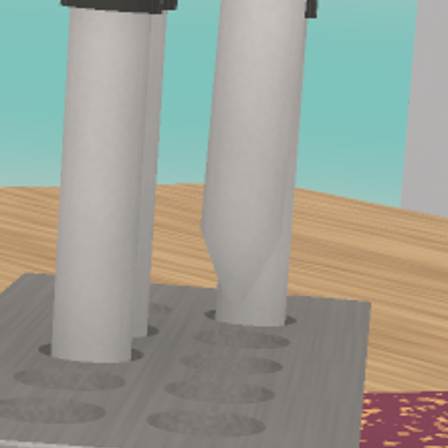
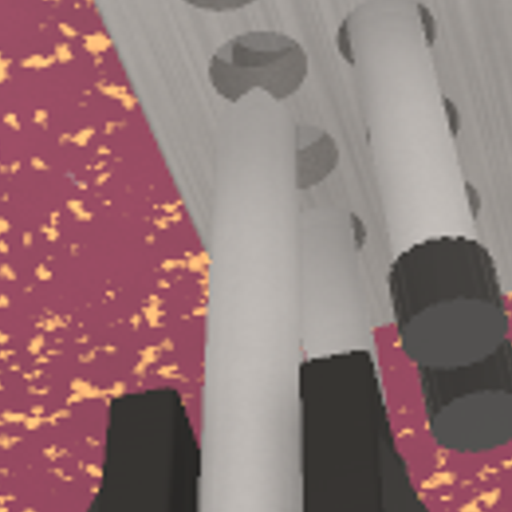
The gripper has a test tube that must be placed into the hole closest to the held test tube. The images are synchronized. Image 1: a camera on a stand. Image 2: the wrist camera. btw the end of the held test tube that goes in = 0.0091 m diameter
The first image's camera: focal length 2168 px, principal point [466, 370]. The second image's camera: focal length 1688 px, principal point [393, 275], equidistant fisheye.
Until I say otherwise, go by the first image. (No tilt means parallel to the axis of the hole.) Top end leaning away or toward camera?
toward
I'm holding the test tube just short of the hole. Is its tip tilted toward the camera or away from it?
Away from the camera.
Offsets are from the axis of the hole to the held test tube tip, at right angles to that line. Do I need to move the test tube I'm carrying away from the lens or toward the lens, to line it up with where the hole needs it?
I need to move it away from the lens.
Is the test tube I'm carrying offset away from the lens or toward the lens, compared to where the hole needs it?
It's offset toward the lens.
